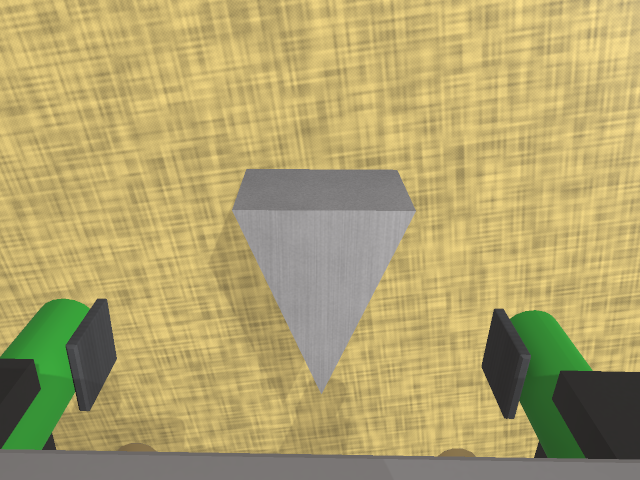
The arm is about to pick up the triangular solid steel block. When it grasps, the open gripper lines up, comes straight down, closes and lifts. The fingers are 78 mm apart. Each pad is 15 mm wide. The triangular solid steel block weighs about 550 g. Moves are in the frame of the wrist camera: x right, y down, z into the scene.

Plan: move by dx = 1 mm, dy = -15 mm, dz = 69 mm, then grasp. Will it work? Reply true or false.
true

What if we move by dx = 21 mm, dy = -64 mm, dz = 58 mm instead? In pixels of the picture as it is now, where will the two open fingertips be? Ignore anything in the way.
(252, 95) and (495, 104)

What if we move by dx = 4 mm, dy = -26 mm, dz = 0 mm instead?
(133, 200) and (506, 212)

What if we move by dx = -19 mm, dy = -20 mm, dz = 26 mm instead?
(80, 233) and (383, 242)

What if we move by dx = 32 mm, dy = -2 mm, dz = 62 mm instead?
(287, 288) and (524, 294)

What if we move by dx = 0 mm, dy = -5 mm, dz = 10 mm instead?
(132, 299) and (473, 307)

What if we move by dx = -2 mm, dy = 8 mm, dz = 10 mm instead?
(123, 357) and (465, 364)

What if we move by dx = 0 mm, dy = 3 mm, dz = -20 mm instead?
(67, 364) and (522, 374)
